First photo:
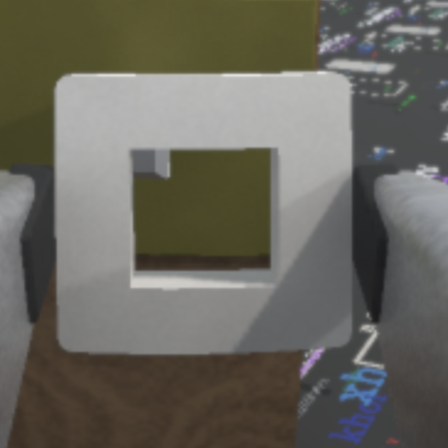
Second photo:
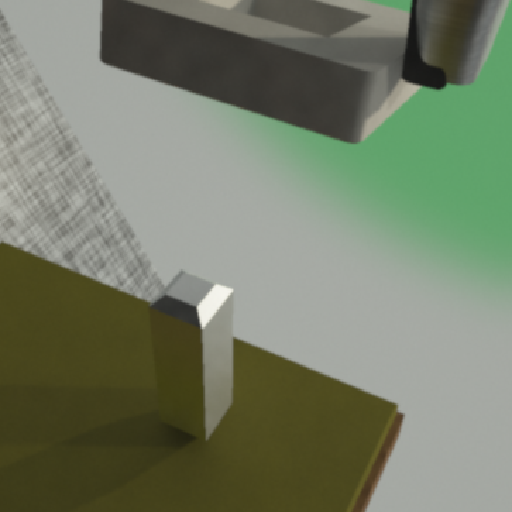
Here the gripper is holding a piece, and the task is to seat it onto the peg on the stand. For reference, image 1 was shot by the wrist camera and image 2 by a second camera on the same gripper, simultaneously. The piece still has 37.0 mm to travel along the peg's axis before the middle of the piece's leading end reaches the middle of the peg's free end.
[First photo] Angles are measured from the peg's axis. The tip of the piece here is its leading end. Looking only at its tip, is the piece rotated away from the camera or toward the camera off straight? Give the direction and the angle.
Away from the camera, 13°
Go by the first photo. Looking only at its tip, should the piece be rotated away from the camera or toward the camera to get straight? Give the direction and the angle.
Toward the camera, 13°
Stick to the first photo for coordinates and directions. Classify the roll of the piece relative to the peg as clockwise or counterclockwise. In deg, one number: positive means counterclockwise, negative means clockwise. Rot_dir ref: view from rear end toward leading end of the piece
+1
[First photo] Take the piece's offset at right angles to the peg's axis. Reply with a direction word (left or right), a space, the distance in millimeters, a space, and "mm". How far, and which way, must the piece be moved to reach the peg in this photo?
left 9.3 mm
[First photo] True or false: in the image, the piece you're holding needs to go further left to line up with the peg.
True
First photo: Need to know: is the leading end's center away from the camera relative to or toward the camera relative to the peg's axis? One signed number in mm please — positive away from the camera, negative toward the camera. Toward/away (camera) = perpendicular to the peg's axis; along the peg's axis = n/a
-7.7
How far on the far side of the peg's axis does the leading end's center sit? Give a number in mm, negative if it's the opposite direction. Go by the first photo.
-7.7
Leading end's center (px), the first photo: (202, 207)
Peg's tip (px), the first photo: (137, 155)
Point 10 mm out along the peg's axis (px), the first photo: (133, 177)
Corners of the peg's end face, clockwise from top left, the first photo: (119, 138), (155, 139), (155, 172), (119, 171)
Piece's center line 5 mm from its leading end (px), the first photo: (203, 215)
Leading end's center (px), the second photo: (278, 71)
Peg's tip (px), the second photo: (191, 289)
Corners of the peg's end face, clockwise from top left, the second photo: (185, 272), (216, 284), (197, 307), (165, 294)
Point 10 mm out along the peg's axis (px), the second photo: (188, 241)
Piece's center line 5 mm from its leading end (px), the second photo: (285, 31)
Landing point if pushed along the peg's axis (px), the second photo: (267, 283)
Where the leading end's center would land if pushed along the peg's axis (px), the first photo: (199, 116)
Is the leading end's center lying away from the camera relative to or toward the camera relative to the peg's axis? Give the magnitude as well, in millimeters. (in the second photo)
Away, 1.4 mm
